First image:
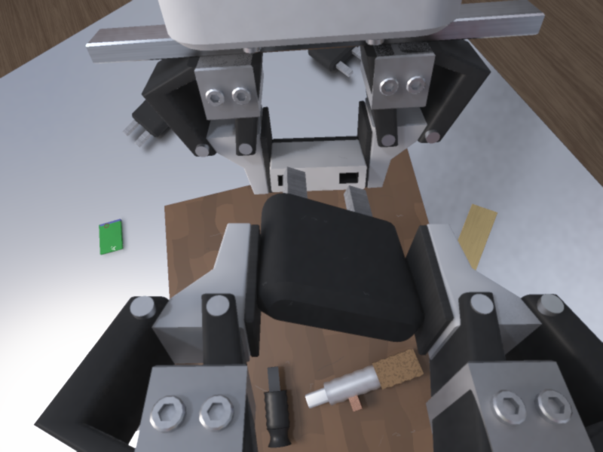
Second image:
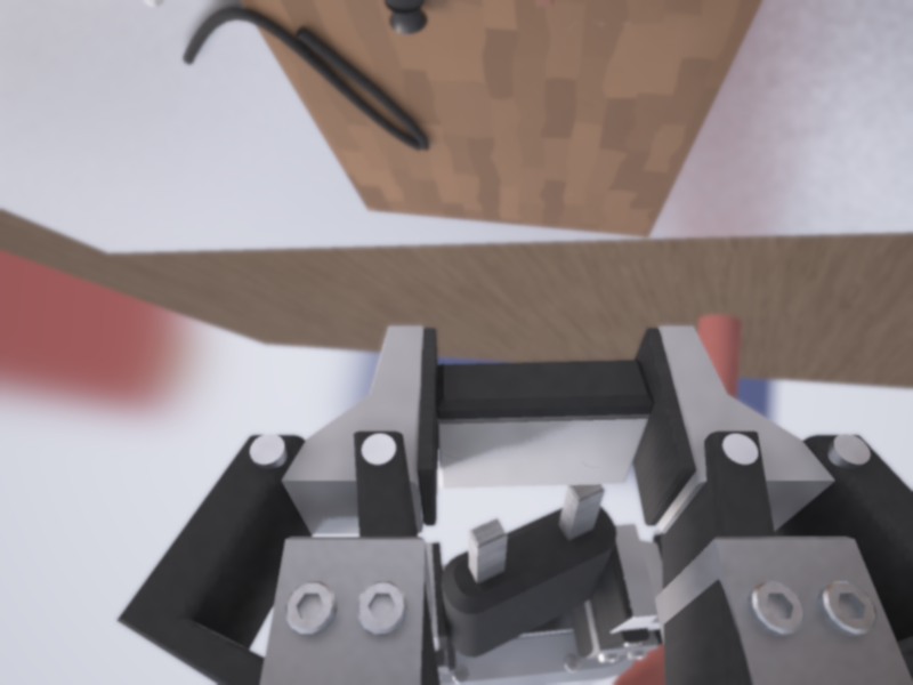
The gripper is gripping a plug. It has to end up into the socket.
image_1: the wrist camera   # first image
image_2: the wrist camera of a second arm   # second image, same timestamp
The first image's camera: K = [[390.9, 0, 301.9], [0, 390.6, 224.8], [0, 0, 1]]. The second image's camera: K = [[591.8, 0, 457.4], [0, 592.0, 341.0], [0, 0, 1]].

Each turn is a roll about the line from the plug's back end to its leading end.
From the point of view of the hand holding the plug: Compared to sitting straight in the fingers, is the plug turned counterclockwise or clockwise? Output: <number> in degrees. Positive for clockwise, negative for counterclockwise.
19
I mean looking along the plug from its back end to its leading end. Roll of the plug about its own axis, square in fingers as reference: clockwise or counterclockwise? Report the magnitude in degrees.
19° clockwise
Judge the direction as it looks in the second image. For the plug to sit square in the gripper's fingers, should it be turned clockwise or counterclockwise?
clockwise
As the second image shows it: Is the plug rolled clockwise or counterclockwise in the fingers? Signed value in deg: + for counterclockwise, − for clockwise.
19
